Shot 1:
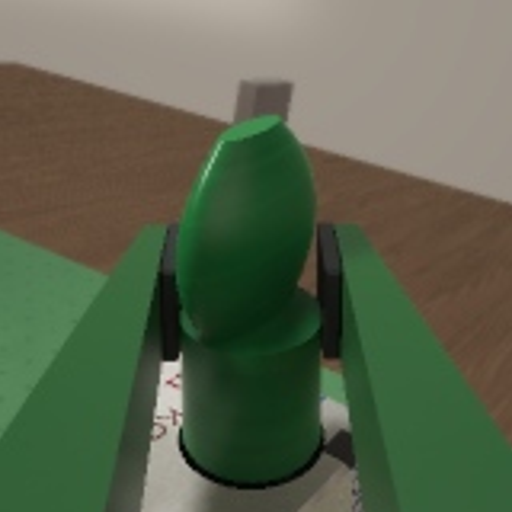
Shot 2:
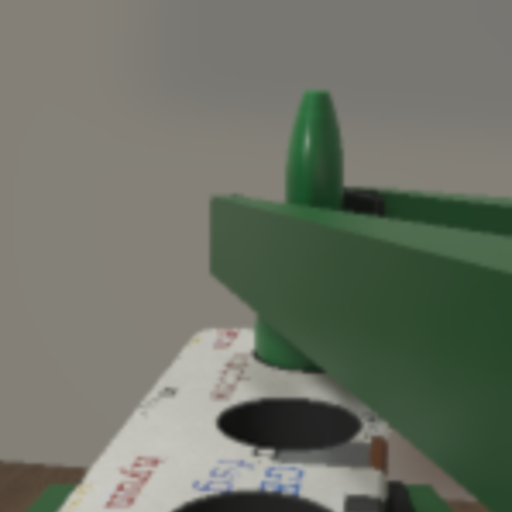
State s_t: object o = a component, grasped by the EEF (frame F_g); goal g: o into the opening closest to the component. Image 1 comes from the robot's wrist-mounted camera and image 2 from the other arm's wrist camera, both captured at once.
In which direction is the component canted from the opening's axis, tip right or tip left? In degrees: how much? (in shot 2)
0°
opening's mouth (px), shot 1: (251, 434)
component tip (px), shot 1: (251, 433)
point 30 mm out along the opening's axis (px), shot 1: (250, 239)
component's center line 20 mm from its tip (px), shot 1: (251, 305)
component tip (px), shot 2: (310, 353)
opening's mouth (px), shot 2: (310, 354)
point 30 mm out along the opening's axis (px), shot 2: (314, 185)
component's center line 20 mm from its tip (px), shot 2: (313, 241)
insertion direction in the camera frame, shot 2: [-0.02, 0.99, 0.16]
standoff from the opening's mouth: 0.1 mm
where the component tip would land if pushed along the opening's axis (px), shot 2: (310, 354)
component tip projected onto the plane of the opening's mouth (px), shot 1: (251, 434)
